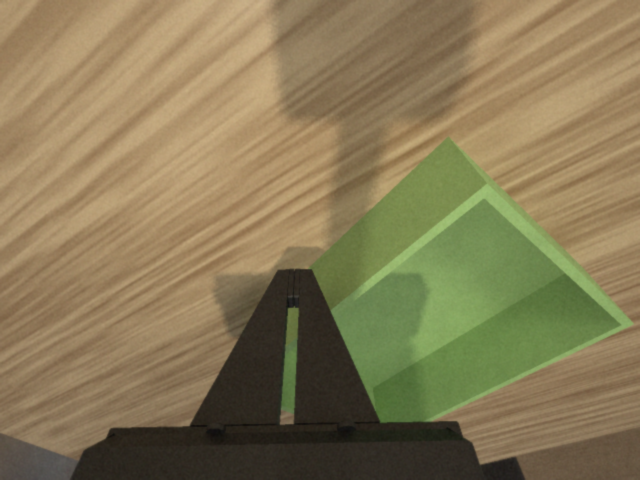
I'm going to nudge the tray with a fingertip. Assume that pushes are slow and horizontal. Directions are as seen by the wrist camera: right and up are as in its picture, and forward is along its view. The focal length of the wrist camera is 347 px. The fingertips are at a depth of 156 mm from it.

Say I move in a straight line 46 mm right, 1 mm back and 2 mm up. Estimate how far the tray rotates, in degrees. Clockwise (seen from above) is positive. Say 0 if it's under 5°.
17

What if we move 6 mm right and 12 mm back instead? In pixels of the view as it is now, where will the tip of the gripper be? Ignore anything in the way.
(307, 276)

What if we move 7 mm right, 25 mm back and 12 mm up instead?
(308, 249)
